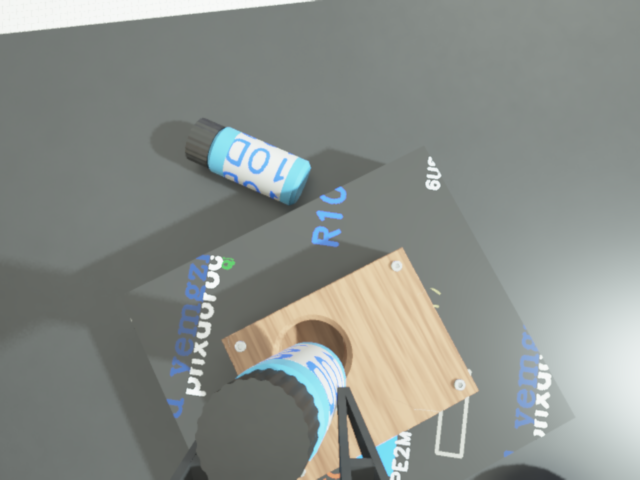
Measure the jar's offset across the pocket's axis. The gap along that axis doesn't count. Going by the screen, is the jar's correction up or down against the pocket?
The correction is up on the screen.
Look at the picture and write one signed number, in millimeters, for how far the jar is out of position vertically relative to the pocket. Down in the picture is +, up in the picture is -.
+5 mm
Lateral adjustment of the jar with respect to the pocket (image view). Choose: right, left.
Right
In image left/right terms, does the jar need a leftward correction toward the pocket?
No
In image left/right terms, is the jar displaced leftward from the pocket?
Yes
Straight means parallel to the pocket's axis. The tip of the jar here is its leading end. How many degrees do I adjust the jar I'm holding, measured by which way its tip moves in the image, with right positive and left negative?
-10.0°
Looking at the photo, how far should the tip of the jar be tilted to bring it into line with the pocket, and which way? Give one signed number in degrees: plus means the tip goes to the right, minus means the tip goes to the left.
-10.0°
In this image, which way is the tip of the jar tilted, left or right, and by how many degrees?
Right, 10.0 degrees
